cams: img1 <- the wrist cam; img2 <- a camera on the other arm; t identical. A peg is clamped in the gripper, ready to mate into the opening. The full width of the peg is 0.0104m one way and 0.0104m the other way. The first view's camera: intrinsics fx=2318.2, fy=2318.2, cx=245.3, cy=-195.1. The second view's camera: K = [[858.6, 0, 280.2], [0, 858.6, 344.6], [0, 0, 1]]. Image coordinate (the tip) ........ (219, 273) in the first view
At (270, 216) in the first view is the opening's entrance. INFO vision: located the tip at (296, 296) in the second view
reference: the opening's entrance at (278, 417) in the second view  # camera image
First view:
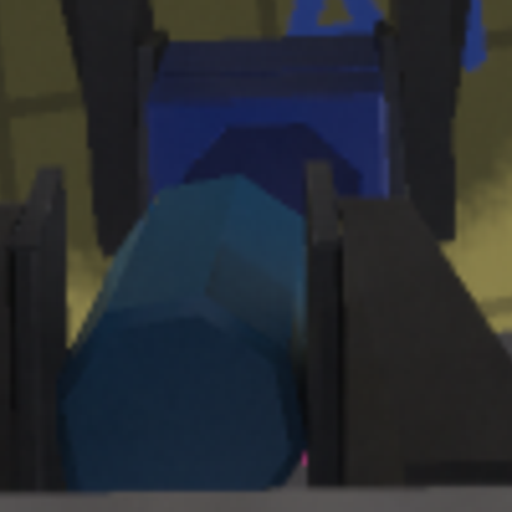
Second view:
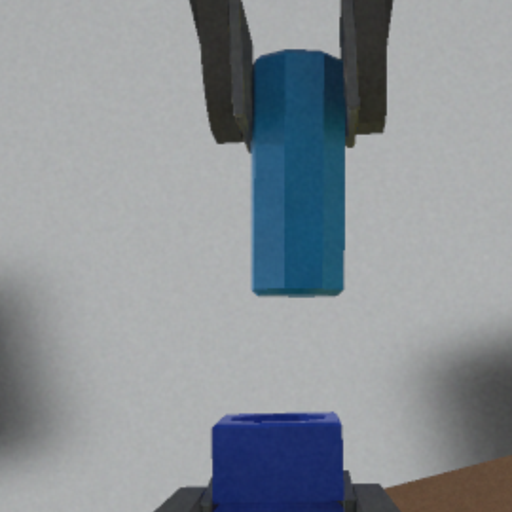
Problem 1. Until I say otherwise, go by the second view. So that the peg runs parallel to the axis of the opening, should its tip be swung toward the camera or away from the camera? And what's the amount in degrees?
Toward, 1°

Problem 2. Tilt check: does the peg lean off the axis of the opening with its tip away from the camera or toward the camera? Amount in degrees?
Away, 1°

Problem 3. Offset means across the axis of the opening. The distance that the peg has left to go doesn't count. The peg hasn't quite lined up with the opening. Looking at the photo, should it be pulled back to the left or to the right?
It should be pulled back to the left.

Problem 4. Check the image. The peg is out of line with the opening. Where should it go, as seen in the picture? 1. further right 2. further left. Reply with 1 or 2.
2

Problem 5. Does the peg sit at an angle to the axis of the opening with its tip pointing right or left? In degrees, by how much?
Left, 2°

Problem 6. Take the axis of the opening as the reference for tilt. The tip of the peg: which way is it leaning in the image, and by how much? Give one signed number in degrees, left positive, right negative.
2°

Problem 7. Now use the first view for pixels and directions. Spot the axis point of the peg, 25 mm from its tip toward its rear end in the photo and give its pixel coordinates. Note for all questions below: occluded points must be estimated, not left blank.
(180, 412)

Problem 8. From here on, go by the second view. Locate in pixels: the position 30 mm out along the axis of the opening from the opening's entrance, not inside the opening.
(272, 162)

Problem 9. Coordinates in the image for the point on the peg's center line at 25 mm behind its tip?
(297, 80)

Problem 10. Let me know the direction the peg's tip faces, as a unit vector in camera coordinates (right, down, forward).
[0.00, 1.00, 0.02]

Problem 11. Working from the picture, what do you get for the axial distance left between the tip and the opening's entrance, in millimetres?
14.2 mm

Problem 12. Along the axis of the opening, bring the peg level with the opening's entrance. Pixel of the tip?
(299, 417)

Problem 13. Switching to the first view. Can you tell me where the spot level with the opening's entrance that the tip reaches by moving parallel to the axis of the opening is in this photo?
(228, 212)

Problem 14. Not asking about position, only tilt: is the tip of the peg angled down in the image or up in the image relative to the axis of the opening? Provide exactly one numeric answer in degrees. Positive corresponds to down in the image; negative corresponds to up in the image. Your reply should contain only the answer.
1

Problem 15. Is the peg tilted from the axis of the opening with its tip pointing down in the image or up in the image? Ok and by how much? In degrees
Down, 1°
